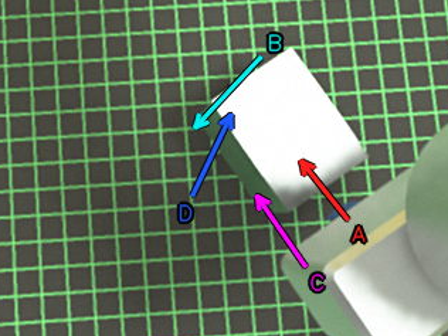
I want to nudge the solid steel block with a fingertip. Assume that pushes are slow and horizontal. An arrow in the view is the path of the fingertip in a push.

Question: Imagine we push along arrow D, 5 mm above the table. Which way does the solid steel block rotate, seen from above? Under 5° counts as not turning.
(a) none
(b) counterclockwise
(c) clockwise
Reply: c
